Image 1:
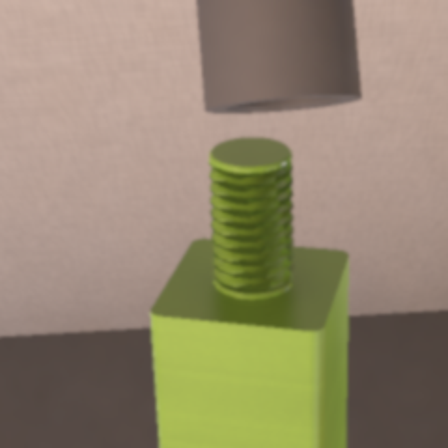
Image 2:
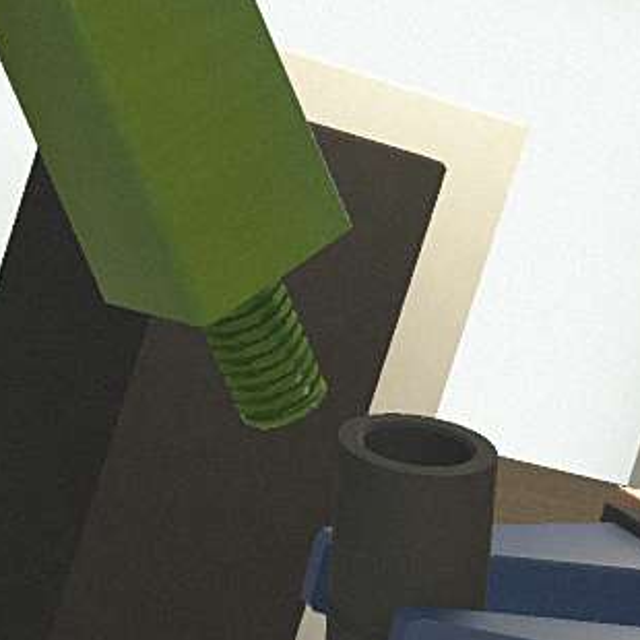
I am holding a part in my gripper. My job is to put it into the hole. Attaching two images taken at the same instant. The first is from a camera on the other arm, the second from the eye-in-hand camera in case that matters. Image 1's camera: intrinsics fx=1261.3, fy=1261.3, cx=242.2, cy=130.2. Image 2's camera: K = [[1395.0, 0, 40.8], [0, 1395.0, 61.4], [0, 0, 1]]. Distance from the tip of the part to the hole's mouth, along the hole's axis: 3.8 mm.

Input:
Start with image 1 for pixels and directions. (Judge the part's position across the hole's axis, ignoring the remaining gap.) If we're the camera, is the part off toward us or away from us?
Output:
away from us

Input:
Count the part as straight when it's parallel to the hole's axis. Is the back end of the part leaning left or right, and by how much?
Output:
Left, 3°

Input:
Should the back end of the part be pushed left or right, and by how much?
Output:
Right, 3°

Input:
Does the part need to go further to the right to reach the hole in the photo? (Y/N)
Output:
Y

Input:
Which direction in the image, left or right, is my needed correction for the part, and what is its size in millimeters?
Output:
Right, 4.0 mm

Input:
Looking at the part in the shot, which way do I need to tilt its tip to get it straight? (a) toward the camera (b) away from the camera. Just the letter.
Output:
b

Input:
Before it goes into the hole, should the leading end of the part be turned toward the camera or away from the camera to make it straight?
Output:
away
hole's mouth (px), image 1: x=283, y=104
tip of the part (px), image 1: x=250, y=151
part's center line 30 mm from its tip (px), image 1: x=255, y=375
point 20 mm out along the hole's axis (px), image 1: x=299, y=297
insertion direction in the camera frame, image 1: [-0.08, -0.99, 0.07]
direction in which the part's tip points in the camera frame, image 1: [-0.02, -0.93, -0.37]
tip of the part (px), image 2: x=284, y=403
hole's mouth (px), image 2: x=417, y=442
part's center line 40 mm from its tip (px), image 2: x=138, y=63
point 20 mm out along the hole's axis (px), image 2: x=429, y=259
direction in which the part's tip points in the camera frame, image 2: [0.40, 0.90, 0.18]
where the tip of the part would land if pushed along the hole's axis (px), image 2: x=282, y=437
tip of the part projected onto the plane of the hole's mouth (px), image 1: x=247, y=118
